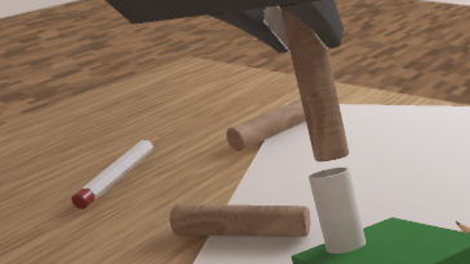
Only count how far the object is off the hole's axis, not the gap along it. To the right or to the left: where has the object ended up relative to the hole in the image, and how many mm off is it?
To the right, 3.2 mm
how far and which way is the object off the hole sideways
3.2 mm right
